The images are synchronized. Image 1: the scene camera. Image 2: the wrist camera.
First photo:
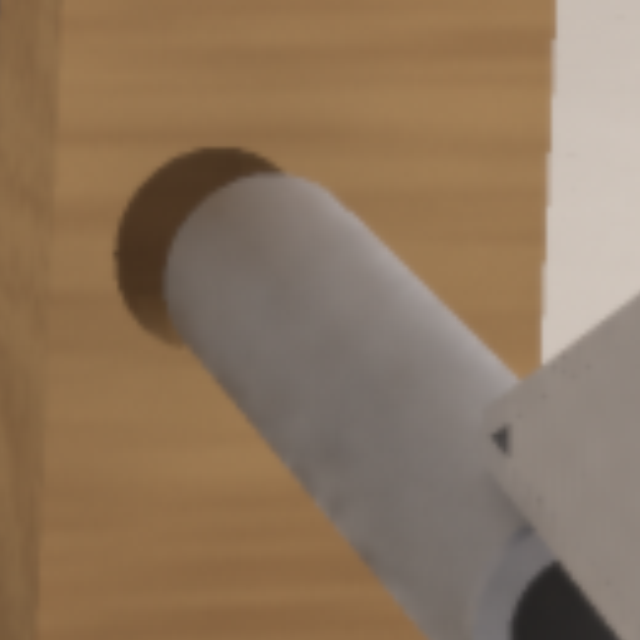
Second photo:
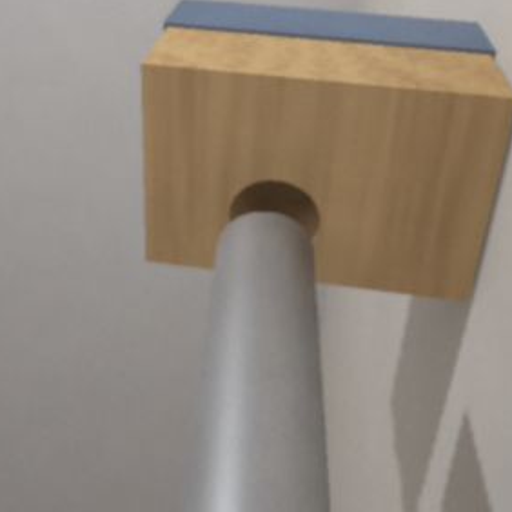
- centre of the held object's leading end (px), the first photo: x=265, y=275
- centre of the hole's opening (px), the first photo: x=214, y=250
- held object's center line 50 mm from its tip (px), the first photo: x=430, y=457
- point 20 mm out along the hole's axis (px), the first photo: x=275, y=300
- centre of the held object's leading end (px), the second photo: x=265, y=251
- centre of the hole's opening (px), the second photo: x=274, y=219
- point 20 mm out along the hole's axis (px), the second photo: x=266, y=274
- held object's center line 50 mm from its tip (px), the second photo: x=256, y=466
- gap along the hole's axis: 13.8 mm
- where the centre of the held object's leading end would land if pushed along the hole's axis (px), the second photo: x=270, y=215
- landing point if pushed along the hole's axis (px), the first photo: x=223, y=241
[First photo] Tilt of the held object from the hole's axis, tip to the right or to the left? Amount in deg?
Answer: right, 1.1°
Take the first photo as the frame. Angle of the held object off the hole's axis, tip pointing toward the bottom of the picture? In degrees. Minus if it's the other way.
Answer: -4.2
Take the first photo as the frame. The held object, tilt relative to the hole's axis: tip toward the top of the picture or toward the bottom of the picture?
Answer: up
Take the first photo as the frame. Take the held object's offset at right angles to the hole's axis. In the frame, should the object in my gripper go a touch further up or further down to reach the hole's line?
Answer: down
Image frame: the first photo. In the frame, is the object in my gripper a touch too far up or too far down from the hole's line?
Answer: up
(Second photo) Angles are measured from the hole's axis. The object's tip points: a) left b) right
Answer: a
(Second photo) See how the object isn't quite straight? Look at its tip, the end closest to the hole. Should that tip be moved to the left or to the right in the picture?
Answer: Right
